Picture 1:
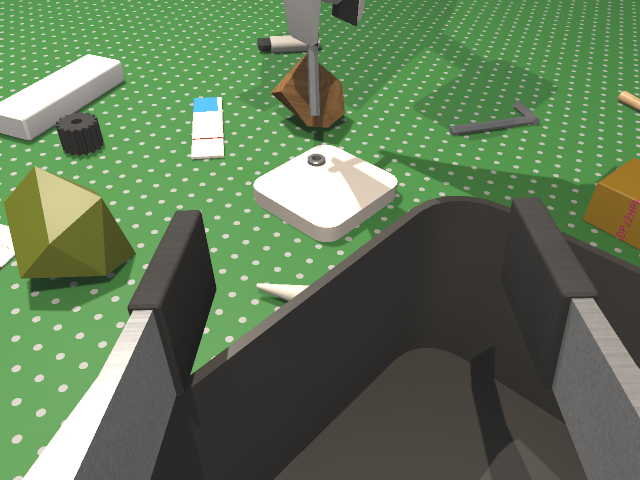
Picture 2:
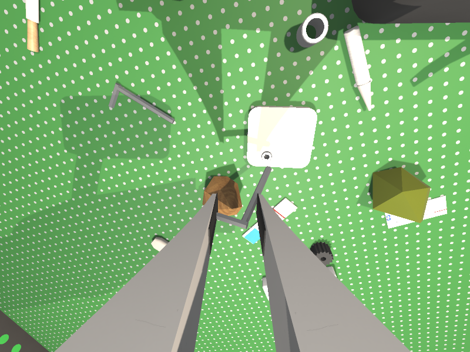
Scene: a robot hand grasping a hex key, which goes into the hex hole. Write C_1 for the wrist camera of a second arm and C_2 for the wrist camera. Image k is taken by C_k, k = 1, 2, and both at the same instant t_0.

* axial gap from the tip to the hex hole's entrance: 23 mm
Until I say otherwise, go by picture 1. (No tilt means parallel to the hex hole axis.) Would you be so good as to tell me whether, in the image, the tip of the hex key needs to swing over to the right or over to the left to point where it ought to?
It needs to swing 3° over to the left.
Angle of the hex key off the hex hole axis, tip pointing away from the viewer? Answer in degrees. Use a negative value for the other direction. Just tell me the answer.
-27
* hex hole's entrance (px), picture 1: (316, 157)
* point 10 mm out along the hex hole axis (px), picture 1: (316, 140)
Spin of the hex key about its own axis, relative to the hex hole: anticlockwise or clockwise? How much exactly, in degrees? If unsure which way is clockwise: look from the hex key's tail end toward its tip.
Hard to tell from this view: probably between 7° clockwise and 34° anticlockwise. I'd look again from closer, or from another side.
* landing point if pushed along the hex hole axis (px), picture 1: (314, 158)
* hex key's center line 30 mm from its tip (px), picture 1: (312, 49)
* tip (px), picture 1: (314, 116)
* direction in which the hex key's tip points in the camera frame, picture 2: [0.39, -0.68, 0.62]
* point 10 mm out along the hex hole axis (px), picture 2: (267, 161)
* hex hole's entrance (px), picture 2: (266, 156)
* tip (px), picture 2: (268, 168)
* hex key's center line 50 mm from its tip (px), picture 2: (245, 219)
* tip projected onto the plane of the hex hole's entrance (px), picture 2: (267, 157)
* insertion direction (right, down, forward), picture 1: [-0.02, 0.76, 0.65]
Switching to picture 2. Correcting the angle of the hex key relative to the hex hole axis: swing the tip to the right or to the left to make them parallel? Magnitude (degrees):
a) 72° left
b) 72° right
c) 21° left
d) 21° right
c
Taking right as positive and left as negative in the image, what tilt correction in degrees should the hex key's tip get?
-21°
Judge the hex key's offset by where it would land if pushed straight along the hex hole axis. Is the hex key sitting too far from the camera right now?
Yes
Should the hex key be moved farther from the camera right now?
No
